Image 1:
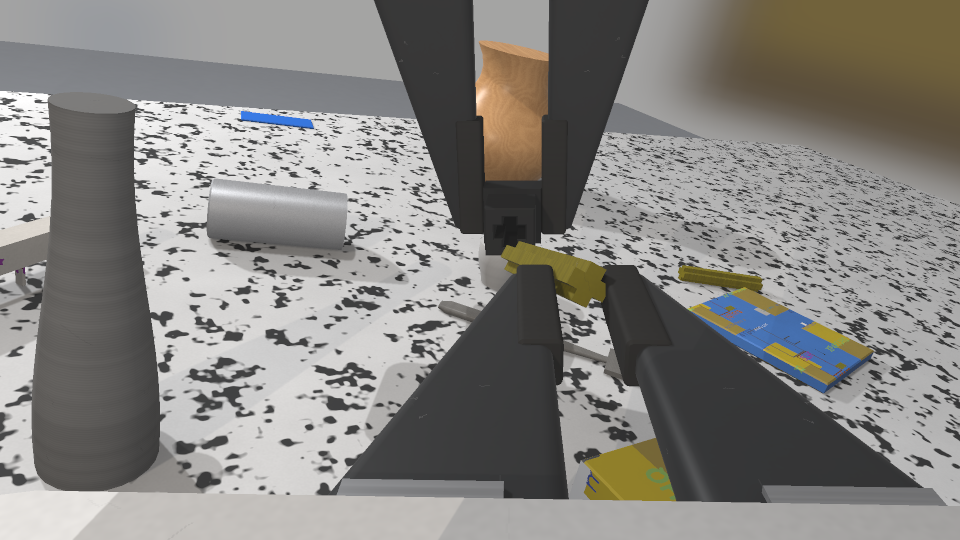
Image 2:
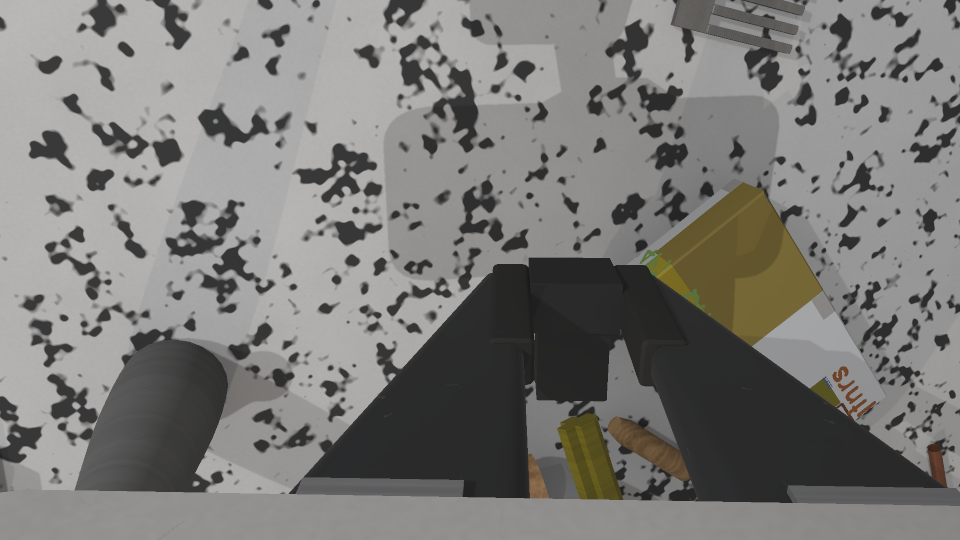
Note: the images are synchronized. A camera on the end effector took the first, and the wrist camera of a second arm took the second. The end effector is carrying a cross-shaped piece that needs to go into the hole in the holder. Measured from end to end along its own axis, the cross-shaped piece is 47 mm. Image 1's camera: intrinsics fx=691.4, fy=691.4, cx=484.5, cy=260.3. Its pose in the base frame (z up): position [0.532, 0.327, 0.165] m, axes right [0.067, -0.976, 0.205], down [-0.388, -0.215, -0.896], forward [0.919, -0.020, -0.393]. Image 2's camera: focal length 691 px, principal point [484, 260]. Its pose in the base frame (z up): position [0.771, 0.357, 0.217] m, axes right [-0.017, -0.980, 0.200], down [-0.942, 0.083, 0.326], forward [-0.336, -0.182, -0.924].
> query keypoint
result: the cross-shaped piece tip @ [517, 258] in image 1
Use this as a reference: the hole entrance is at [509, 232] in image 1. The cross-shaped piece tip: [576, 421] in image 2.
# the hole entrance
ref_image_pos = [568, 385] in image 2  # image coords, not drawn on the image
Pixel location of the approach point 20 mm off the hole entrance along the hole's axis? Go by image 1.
[505, 259]

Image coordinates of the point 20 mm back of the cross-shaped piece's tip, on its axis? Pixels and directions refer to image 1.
[542, 267]

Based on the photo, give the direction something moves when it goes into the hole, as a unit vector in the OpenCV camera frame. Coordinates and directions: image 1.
[0.08, -0.35, 0.93]

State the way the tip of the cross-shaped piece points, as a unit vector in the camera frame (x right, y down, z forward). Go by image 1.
[-0.23, -0.11, 0.97]

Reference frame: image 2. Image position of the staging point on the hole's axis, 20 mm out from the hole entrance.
[565, 473]

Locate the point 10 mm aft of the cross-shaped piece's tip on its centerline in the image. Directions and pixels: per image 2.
[591, 466]

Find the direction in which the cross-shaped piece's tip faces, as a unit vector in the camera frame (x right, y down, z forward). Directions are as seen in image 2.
[-0.31, -0.95, -0.04]

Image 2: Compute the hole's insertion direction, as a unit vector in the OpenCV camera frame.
[0.00, -0.95, -0.30]

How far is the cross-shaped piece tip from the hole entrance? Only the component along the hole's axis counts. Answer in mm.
10.0 mm

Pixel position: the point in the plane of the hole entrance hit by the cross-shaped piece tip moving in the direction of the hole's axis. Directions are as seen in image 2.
[578, 377]

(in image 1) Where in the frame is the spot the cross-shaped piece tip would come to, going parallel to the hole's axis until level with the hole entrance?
[518, 245]

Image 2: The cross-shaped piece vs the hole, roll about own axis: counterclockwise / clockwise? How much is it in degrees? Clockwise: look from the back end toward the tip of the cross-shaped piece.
31° clockwise

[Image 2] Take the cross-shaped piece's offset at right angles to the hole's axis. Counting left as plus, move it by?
1.9 mm

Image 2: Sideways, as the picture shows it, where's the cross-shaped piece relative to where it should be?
Too far right

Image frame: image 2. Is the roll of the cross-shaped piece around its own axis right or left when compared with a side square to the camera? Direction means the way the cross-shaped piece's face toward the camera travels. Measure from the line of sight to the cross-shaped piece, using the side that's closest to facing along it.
right

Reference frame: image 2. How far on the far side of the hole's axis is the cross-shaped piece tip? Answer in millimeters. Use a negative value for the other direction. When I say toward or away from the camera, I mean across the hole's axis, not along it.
3.7

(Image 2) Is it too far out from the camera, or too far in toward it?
Too far out from the camera, 3.7 mm.

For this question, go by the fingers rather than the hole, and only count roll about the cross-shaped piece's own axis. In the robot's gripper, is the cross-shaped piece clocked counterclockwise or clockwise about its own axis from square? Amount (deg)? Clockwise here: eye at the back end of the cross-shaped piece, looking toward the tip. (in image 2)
29° clockwise

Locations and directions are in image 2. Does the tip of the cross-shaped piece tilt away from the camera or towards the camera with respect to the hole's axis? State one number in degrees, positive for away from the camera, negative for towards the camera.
12

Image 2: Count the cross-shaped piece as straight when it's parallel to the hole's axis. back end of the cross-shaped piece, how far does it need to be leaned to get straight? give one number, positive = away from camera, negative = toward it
+12°

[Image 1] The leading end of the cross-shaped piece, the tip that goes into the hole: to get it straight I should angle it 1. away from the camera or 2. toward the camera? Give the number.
2

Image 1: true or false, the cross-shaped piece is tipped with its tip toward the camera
false
